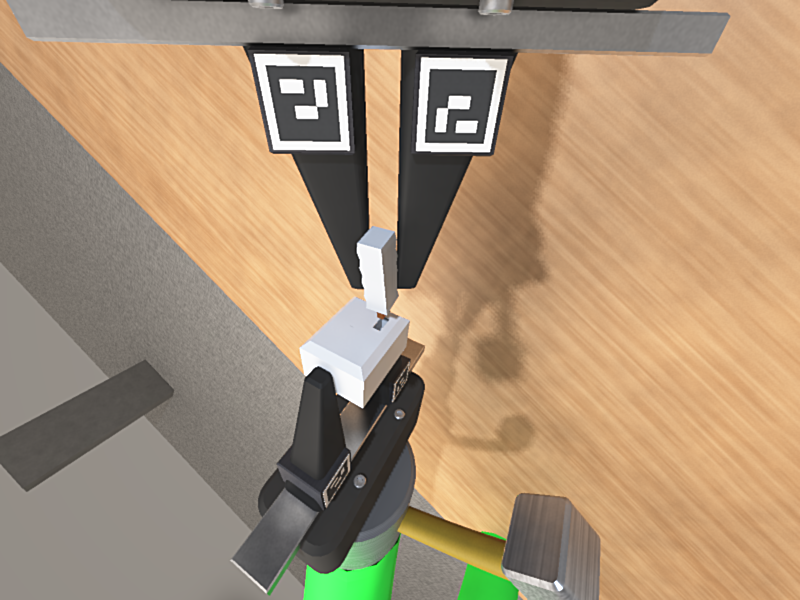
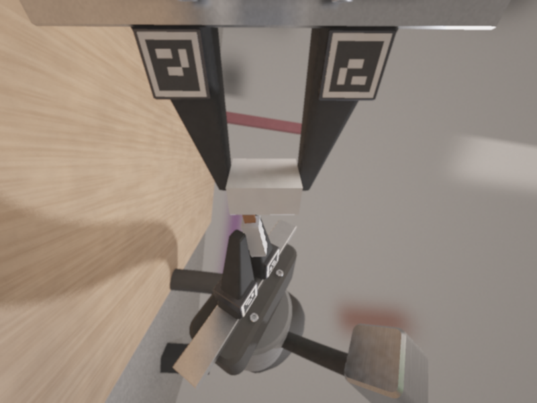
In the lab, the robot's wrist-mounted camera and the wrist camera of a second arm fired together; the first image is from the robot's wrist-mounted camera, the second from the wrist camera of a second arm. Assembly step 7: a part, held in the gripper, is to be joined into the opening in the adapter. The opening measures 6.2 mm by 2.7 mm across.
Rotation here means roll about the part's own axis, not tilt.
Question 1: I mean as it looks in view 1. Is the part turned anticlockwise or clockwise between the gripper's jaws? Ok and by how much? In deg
27° clockwise
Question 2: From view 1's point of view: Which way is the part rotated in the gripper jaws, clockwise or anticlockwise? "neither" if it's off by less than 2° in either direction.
clockwise
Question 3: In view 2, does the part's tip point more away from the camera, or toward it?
toward
